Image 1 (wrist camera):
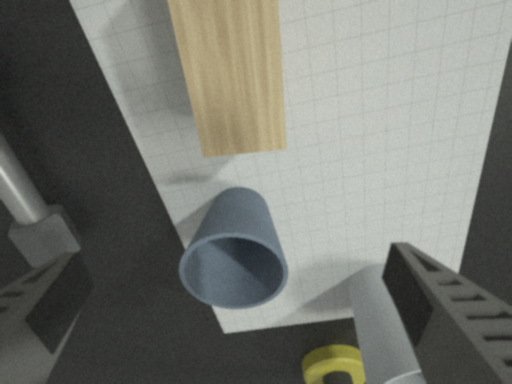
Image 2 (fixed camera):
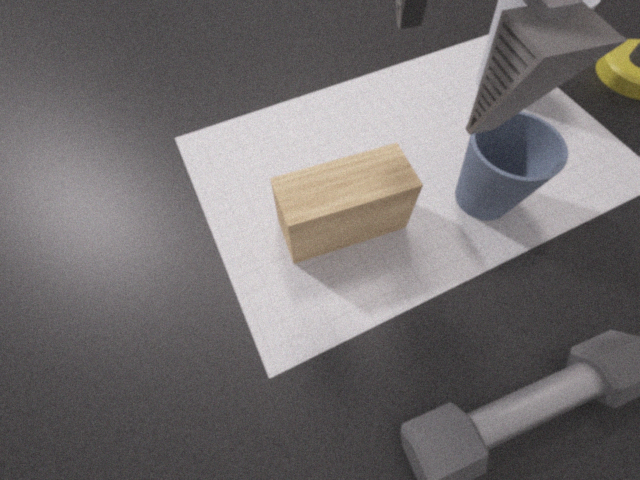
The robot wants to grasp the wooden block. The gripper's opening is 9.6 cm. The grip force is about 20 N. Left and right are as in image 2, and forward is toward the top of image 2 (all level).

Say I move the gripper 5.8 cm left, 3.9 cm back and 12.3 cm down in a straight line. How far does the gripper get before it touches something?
All the way
